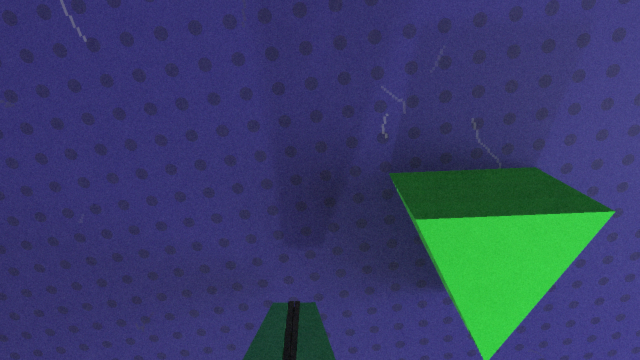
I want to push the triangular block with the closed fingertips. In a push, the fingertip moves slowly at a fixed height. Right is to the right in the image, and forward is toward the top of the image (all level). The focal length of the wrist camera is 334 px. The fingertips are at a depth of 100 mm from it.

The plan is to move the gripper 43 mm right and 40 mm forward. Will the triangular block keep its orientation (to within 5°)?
No.

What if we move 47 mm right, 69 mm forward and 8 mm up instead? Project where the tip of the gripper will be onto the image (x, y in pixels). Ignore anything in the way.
[513, 72]
